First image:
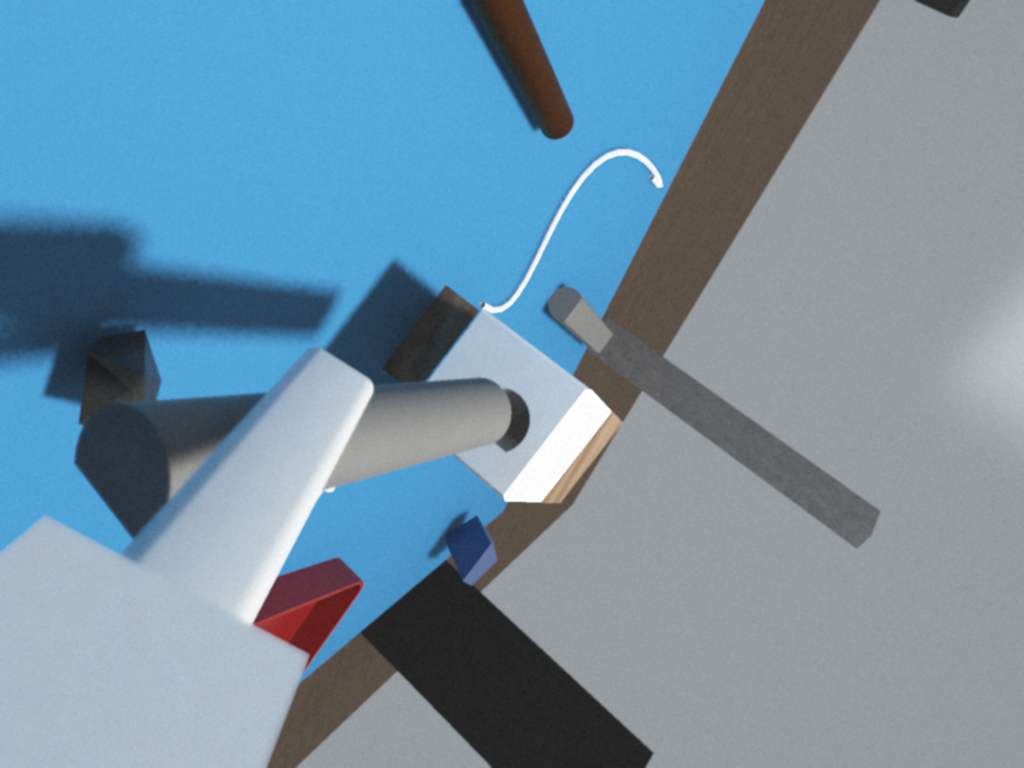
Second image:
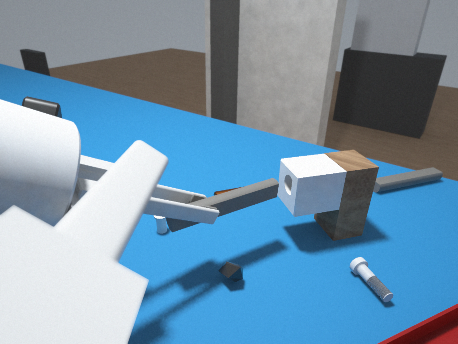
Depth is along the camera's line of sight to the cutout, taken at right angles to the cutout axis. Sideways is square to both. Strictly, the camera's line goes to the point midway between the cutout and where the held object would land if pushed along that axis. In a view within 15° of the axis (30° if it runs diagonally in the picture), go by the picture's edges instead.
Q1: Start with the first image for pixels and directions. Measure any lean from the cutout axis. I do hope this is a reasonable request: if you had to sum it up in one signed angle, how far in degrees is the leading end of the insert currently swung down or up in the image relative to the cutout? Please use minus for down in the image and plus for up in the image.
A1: +14°
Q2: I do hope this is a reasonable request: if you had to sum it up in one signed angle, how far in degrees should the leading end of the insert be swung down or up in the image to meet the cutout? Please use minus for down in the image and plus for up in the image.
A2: -14°
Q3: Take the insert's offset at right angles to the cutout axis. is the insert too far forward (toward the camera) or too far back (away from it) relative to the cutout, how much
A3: too far back, 1.0 mm
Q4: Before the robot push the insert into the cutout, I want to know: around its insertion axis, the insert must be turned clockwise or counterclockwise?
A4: Counterclockwise
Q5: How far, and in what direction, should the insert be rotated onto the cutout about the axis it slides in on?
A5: 4 degrees counterclockwise
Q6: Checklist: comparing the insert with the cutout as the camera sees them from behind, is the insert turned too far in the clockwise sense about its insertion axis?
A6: Yes
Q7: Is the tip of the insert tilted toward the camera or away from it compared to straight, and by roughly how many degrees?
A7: Toward the camera, 4°
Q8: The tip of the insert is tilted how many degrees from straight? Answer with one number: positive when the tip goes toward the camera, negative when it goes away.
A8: +4°
